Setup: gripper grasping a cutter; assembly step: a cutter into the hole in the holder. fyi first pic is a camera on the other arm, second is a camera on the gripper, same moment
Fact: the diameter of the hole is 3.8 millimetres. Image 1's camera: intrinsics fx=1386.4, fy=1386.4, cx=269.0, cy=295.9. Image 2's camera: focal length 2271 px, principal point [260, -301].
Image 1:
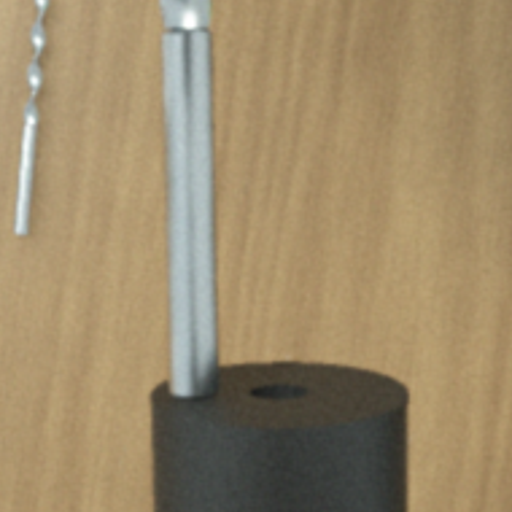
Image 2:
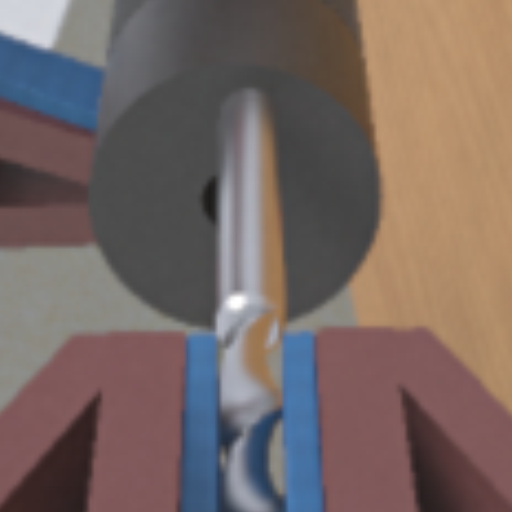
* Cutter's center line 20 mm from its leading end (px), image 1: [187, 72]
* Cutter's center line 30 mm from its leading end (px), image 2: [251, 420]
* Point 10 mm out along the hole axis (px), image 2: [235, 291]
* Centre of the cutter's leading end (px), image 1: [194, 394]

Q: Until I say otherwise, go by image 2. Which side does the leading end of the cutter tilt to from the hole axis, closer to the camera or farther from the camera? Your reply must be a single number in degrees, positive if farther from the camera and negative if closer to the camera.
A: 0.0
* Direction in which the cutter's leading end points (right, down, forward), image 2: [-0.01, -0.26, 0.97]
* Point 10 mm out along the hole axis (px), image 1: [277, 235]
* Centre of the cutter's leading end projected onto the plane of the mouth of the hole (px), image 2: [248, 111]
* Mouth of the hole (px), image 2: [235, 200]
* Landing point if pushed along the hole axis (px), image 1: [194, 396]
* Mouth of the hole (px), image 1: [279, 391]

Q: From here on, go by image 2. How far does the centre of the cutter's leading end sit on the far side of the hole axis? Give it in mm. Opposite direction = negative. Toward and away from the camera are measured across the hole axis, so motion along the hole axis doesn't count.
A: -5.4

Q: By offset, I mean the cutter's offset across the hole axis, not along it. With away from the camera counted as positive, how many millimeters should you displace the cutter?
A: 5.4 mm
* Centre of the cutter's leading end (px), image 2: [248, 112]
